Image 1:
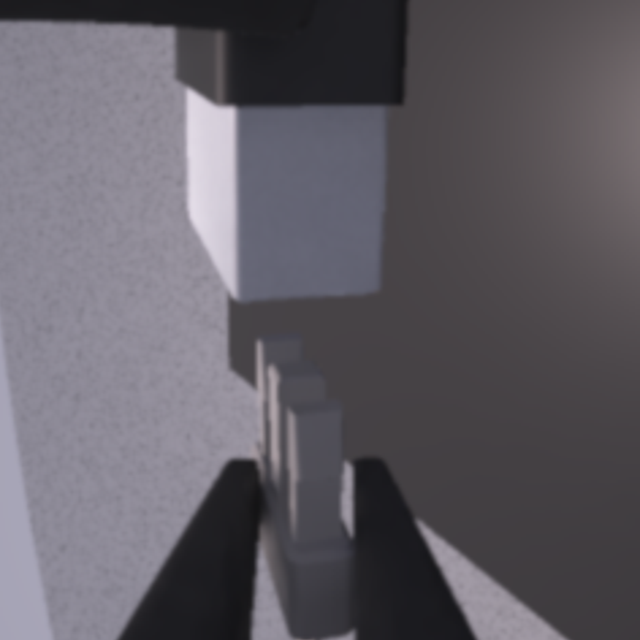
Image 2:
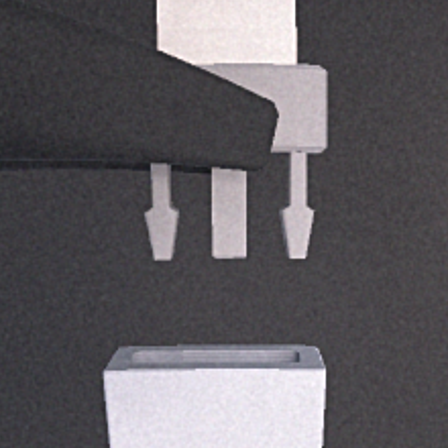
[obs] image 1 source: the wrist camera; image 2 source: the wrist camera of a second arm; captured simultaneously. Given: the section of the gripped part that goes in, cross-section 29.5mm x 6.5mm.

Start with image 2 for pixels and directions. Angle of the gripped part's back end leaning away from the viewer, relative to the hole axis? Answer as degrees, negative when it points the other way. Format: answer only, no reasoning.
1.2
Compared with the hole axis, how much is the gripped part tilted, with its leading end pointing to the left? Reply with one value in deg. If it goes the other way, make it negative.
0.1
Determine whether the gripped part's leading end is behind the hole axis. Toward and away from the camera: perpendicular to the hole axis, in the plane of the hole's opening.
Yes
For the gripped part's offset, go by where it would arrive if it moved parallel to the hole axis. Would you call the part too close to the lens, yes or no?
No
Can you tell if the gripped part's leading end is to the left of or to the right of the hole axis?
Right
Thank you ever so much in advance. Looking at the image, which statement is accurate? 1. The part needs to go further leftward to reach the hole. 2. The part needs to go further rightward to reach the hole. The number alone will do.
1
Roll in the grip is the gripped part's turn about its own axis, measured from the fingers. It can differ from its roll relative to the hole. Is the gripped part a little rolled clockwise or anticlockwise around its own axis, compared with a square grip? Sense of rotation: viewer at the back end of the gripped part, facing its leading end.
Clockwise
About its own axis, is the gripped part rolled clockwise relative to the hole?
No
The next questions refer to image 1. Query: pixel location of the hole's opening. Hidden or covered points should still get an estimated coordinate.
(271, 248)
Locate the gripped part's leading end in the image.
(296, 369)
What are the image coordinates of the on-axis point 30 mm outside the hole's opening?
(272, 461)
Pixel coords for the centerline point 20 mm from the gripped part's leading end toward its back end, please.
(298, 494)
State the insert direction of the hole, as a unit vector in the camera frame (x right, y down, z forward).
[0.02, -0.87, -0.50]
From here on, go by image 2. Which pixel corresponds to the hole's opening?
(215, 356)
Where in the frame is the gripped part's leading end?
(229, 256)
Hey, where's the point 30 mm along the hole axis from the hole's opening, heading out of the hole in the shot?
(211, 190)
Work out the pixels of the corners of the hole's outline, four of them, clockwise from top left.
(134, 351), (298, 350), (301, 363), (127, 363)
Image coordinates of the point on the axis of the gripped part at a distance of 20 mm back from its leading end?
(228, 146)
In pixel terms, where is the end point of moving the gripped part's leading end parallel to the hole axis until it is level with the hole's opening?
(230, 350)
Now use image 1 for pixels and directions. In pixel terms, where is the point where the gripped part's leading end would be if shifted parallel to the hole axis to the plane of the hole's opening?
(297, 241)
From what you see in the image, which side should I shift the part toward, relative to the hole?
The left
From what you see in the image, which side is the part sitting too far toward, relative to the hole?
The right
